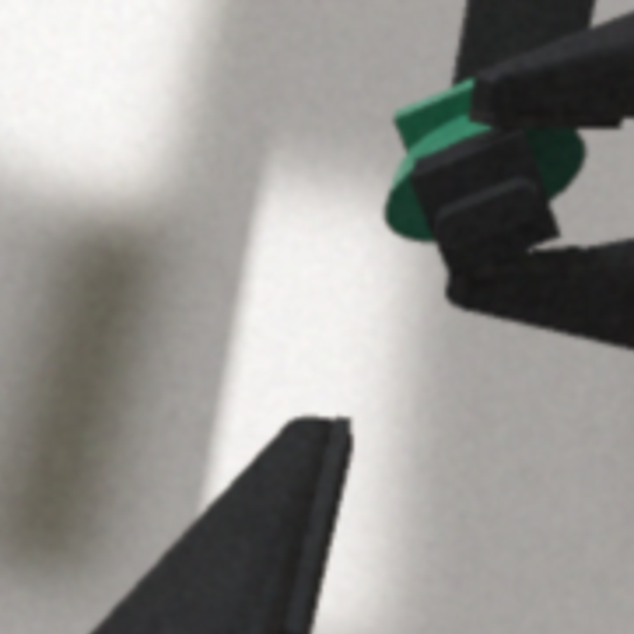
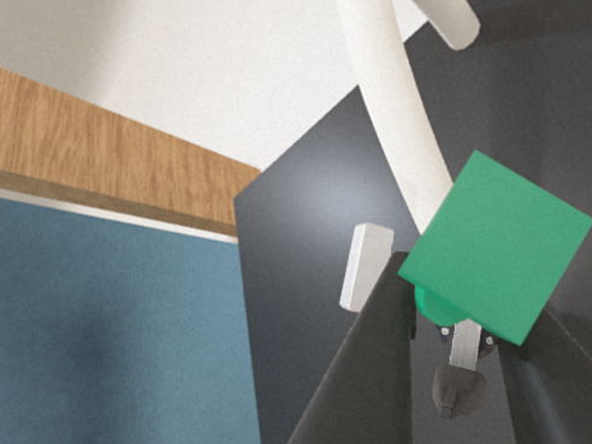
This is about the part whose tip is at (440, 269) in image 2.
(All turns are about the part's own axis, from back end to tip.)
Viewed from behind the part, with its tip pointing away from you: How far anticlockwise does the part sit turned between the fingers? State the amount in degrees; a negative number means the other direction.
-29
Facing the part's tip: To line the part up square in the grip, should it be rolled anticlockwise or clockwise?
Clockwise
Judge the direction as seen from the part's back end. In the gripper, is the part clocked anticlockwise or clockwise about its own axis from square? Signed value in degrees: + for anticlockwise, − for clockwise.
-29
